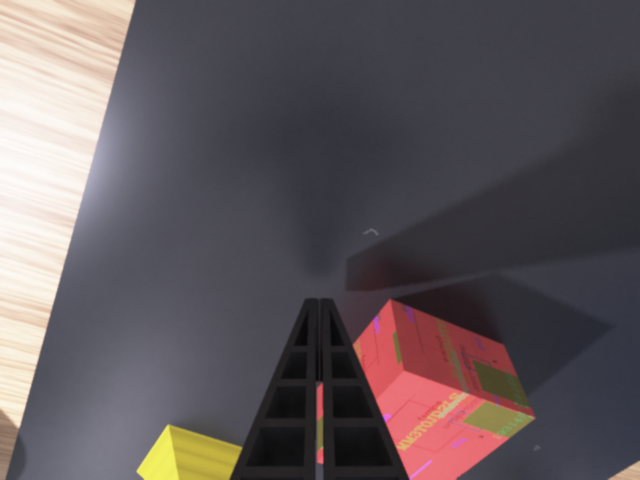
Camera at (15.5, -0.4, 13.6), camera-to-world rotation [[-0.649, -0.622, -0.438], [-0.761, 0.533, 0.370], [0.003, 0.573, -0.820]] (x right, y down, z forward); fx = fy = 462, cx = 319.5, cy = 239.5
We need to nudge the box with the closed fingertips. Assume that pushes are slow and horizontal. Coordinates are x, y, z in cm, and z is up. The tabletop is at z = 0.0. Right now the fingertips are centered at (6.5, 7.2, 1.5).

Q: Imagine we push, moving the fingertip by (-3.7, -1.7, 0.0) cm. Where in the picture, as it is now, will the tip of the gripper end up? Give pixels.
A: (416, 346)

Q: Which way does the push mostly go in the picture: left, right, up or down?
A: right

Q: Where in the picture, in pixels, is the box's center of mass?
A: (413, 401)

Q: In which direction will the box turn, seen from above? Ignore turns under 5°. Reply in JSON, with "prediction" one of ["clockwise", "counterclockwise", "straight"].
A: {"prediction": "clockwise"}
